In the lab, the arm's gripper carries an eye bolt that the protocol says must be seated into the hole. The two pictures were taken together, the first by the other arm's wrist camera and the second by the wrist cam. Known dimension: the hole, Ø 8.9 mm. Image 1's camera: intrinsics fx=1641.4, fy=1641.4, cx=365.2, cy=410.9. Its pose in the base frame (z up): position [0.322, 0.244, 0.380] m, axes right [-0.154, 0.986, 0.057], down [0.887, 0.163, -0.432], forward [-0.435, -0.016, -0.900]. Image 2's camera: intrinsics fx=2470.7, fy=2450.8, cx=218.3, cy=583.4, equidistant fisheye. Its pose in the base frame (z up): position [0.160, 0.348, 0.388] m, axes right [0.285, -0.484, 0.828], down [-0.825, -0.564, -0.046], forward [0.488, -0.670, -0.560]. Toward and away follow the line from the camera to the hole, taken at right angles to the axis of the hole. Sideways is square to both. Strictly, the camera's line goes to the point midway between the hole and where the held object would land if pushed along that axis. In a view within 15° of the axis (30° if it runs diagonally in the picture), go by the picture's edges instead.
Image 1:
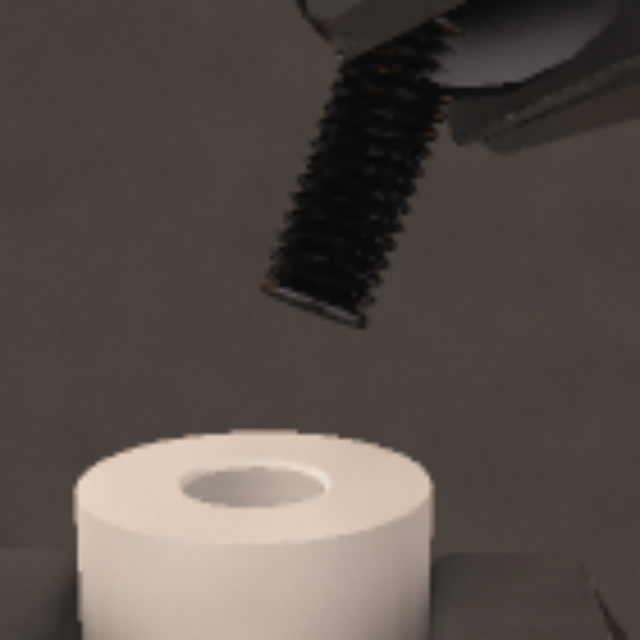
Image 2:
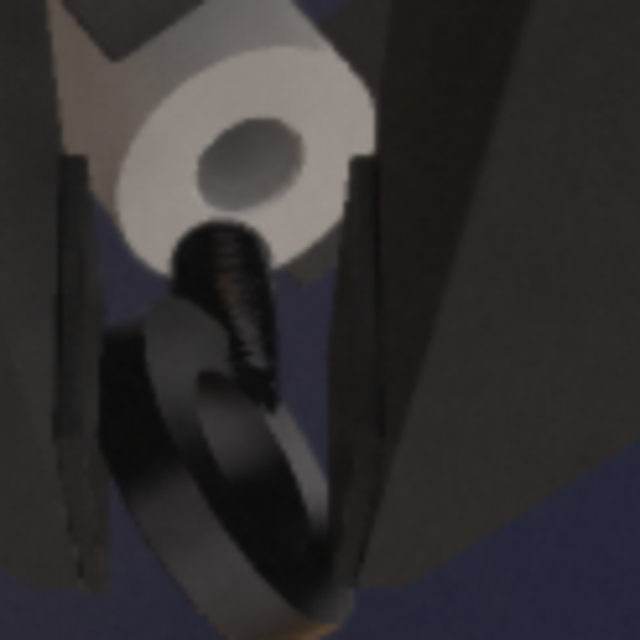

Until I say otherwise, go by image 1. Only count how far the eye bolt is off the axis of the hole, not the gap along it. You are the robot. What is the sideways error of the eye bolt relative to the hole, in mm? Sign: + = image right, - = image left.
+4 mm
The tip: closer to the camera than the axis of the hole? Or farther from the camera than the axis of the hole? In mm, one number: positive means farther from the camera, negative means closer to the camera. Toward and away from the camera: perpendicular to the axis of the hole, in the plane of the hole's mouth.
6
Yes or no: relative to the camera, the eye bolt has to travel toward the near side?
Yes
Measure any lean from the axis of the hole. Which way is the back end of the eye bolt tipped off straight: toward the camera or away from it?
The back end is tipped away from the camera.
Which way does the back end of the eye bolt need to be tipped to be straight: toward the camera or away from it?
The back end needs to be tipped toward the camera.
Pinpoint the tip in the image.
(311, 309)
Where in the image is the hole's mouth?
(254, 482)
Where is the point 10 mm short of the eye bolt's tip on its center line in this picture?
(364, 166)
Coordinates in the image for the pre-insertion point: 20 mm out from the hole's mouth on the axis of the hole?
(250, 165)
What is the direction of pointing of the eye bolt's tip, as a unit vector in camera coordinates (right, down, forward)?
[-0.35, 0.94, -0.01]
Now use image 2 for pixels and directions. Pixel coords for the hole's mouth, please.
(249, 168)
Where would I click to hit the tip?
(222, 261)
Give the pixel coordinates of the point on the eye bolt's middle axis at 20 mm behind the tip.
(222, 407)
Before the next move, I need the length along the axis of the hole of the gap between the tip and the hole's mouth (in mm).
10
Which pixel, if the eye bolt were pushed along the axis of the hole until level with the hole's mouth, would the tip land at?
(170, 189)
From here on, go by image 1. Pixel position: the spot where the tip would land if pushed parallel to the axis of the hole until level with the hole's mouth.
(312, 455)
